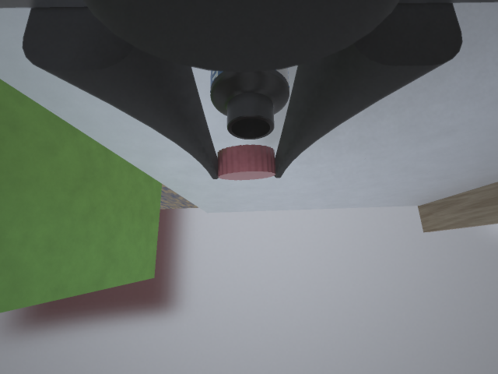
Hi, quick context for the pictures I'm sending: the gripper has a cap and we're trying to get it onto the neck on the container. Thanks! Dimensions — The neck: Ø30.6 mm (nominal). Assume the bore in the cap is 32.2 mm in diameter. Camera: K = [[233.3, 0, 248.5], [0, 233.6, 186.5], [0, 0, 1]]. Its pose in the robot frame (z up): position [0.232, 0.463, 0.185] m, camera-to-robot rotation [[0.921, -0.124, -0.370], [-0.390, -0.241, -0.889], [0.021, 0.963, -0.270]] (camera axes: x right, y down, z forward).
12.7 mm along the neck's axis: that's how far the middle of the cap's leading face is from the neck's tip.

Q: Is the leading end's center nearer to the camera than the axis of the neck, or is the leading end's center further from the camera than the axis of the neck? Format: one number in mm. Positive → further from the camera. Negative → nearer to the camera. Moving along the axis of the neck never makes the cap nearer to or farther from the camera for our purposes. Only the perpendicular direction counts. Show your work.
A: Leading end at (245, 152), neck at (250, 129)
Gap along the axis ≈ 12.7 mm
Pushed straight on, it lands at (245, 135)
Its miss has a component of 6.3 px further from the camera
Scale that way ≈ 0.75 px/mm
Offset = 6.3 / 0.75 = 8.4 mm
Final answer: 8.4
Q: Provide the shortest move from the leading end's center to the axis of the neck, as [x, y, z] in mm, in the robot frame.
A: [6.4, 6.4, 0.0]
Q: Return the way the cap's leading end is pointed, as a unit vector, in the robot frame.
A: [0.04, 0.17, -0.98]
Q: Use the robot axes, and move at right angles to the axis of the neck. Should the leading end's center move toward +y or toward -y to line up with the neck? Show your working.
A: Move to the right ≈ 3.5 mm, along [0.92, -0.38, 0.00]
Move further from the camera ≈ -8.4 mm, along [-0.38, -0.92, 0.00]
y: 3.5 × -0.38 + -8.4 × -0.92 = 6.4 mm
Final answer: +y
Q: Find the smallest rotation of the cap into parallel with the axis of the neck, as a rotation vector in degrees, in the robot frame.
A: [-10, 2, 0]
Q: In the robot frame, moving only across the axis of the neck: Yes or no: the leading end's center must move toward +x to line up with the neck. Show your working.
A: Move to the right ≈ 3.5 mm, along [0.92, -0.38, 0.00]
Move further from the camera ≈ -8.4 mm, along [-0.38, -0.92, 0.00]
x: 3.5 × 0.92 + -8.4 × -0.38 = 6.4 mm
Final answer: yes
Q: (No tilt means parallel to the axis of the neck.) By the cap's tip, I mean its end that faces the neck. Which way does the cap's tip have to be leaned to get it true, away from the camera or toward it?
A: Away
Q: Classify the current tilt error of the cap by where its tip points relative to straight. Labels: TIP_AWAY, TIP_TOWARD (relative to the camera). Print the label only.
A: TIP_TOWARD
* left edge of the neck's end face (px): (228, 129)
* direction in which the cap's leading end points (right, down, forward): [-0.05, -0.99, 0.10]
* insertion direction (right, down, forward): [-0.02, -0.96, 0.27]
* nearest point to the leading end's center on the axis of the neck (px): (251, 147)
